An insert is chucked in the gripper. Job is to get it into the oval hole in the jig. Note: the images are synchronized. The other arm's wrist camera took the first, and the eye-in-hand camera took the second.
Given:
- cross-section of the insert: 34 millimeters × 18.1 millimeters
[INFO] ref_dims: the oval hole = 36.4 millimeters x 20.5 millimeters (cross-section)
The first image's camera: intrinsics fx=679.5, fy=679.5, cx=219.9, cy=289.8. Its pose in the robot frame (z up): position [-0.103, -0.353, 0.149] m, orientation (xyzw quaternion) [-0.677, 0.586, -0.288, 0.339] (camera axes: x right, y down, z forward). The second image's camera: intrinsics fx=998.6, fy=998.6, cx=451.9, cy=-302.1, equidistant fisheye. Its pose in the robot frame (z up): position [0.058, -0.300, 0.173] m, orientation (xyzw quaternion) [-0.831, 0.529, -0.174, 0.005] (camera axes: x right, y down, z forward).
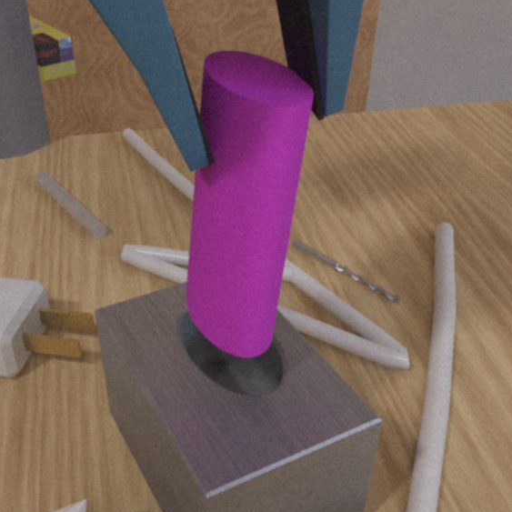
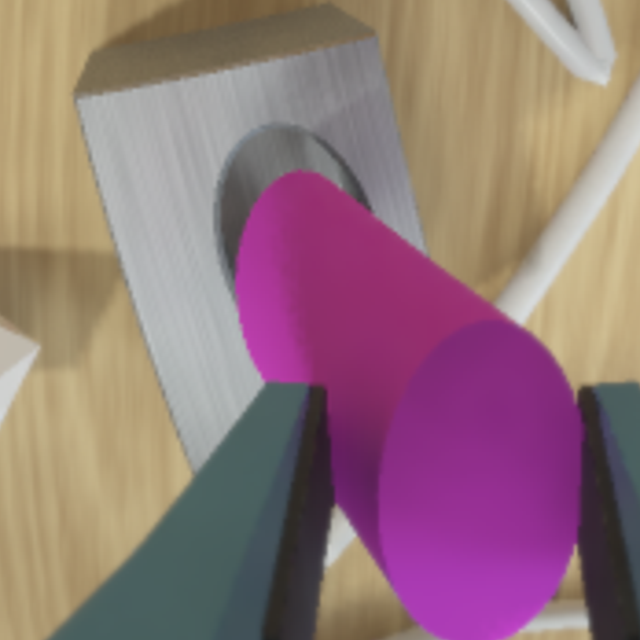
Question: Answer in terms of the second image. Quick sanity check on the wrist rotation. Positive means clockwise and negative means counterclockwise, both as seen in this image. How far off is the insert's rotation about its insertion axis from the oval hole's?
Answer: 11°
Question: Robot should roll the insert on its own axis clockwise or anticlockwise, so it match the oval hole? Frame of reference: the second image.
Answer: anticlockwise
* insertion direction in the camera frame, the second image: [-0.28, 0.19, 0.94]
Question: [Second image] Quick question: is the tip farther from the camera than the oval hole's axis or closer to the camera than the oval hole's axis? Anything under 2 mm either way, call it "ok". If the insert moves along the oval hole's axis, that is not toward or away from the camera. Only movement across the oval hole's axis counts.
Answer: ok
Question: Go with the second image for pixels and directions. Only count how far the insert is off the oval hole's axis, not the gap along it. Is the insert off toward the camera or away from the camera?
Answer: away from the camera
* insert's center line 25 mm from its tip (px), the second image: (369, 370)
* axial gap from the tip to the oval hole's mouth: 11.7 mm
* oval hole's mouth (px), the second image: (300, 251)
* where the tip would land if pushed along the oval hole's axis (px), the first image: (227, 348)
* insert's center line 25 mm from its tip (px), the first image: (239, 213)
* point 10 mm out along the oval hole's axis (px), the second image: (311, 276)
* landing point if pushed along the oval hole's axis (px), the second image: (294, 263)
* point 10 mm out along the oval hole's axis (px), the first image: (229, 310)
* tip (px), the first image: (227, 310)
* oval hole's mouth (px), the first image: (229, 343)
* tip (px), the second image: (306, 293)
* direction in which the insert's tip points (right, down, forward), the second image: [-0.39, 0.22, 0.90]
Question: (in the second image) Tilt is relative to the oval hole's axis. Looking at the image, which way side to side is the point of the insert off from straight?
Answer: Left
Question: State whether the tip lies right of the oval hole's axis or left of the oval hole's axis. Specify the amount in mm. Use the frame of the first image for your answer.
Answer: 0.4 mm left
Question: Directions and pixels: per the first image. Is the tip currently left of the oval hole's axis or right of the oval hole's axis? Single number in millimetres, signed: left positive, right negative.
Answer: 0.4
